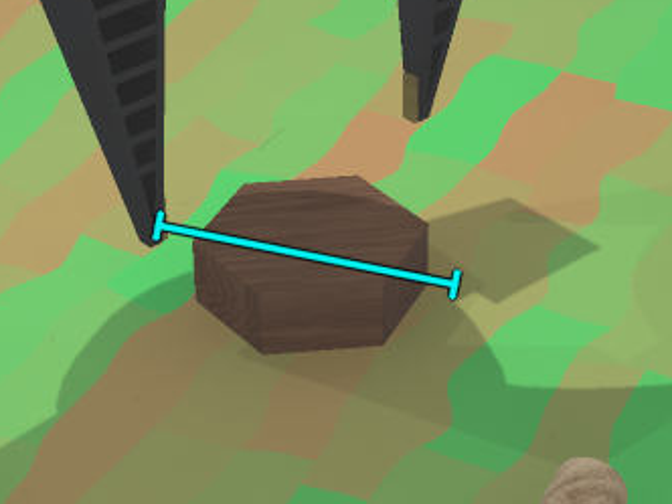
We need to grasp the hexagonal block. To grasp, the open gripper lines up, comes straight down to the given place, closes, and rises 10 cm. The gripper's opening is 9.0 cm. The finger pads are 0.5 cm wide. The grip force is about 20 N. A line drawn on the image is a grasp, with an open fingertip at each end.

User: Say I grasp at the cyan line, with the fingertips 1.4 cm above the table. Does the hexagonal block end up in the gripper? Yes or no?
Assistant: Yes
